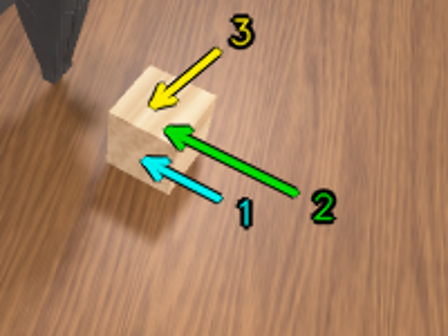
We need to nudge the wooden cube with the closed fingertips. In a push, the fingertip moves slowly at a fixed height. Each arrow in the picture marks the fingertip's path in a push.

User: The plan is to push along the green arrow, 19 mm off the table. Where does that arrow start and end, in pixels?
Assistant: From (294, 192) to (169, 130)

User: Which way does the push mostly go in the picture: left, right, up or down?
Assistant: left

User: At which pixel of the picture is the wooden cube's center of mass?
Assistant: (159, 130)

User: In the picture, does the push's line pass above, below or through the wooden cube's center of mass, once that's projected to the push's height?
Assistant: Through it

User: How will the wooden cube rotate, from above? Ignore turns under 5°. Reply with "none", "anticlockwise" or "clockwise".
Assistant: none
